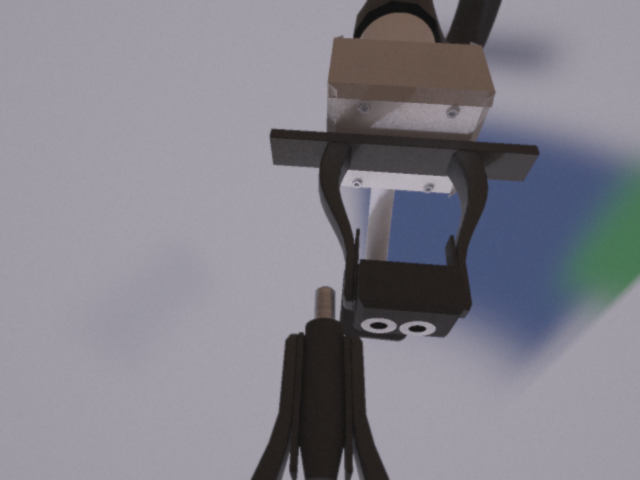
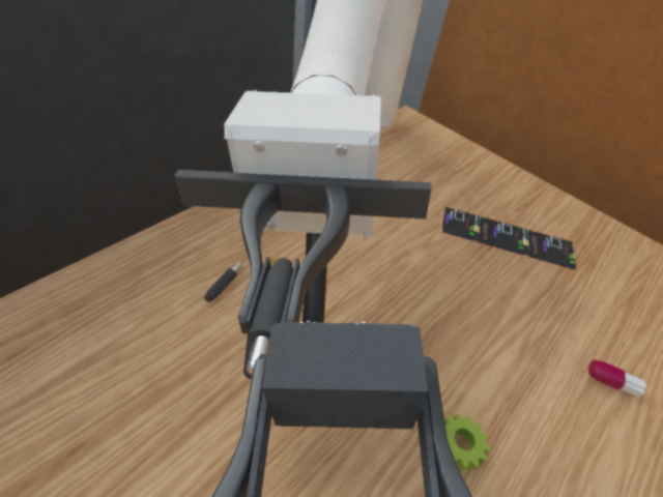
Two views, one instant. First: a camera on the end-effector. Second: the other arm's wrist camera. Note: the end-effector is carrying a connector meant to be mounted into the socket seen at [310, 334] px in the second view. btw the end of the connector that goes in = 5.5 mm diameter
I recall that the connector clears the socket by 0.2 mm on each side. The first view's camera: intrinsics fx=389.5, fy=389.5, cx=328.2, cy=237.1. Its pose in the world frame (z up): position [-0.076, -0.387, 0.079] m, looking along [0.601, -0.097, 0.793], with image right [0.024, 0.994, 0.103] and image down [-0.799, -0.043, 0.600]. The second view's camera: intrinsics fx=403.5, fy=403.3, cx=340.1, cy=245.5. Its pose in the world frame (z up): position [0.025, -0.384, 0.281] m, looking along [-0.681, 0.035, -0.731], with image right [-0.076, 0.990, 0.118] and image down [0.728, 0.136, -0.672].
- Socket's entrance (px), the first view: (378, 325)
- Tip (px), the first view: (325, 289)
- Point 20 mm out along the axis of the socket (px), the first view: (378, 389)
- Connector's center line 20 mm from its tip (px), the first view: (323, 362)
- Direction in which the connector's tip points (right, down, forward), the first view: [0.01, -0.75, 0.66]
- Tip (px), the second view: (255, 372)
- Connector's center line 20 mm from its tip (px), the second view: (270, 315)
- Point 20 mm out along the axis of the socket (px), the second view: (315, 268)
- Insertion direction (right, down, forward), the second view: [-0.02, 0.74, -0.67]
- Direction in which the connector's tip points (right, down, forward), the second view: [-0.09, 0.67, -0.73]
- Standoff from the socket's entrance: 3 mm
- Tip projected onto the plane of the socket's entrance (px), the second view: (253, 380)
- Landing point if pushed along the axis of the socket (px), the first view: (326, 281)

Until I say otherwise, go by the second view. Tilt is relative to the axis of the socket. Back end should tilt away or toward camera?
toward

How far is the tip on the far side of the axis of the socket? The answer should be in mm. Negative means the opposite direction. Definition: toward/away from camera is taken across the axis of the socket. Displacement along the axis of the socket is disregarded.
+28

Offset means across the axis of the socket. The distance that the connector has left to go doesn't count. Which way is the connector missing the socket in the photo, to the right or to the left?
It's missing it to the left.

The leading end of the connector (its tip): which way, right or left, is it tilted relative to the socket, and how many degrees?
Left, 4°

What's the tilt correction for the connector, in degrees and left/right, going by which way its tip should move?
4° right

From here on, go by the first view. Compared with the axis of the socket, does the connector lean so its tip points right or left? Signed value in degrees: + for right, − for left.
-4

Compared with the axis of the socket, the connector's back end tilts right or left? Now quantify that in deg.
Right, 4°
